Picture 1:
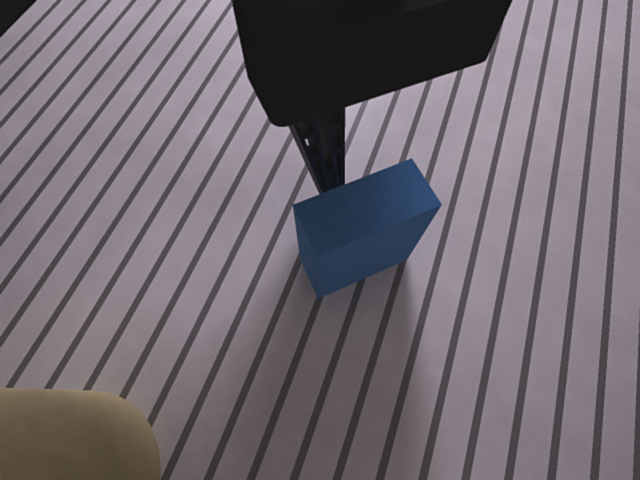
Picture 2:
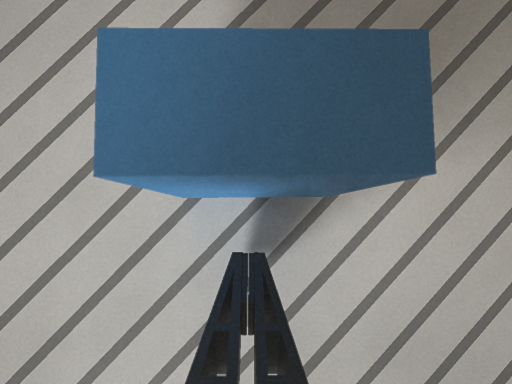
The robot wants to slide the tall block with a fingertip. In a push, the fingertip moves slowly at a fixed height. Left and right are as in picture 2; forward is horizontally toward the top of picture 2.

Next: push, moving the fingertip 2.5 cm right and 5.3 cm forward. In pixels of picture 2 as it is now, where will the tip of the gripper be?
(318, 117)

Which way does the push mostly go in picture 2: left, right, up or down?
up

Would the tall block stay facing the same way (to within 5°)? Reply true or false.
false
